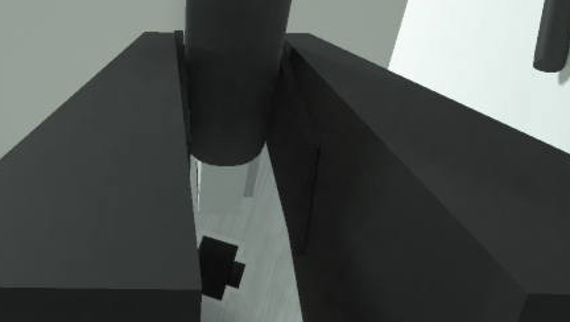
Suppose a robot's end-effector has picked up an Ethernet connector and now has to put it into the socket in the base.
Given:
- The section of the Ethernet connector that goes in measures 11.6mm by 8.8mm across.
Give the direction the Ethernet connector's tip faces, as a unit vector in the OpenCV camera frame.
[0.02, 0.61, 0.79]
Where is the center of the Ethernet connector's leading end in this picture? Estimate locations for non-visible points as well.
[217, 184]
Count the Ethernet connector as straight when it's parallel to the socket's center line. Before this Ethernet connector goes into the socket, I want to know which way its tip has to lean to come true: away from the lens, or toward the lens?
Toward the lens
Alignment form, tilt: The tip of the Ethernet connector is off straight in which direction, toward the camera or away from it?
The tip is off straight by 5° away from the camera.
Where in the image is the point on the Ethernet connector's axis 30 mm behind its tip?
[230, 57]
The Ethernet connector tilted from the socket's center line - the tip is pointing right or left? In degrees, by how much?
right, 1°
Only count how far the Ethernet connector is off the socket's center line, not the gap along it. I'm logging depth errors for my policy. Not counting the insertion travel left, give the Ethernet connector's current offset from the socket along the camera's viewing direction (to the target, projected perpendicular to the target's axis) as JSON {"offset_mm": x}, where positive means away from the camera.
{"offset_mm": 2.3}
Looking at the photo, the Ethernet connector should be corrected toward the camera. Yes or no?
Yes
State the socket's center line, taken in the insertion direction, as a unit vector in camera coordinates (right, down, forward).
[-0.02, 0.67, 0.74]
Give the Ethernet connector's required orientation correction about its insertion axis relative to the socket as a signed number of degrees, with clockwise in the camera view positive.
19°
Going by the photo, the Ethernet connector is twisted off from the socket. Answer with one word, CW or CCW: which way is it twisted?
CCW
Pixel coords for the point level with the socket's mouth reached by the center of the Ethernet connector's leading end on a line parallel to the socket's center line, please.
[207, 255]
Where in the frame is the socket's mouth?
[211, 267]
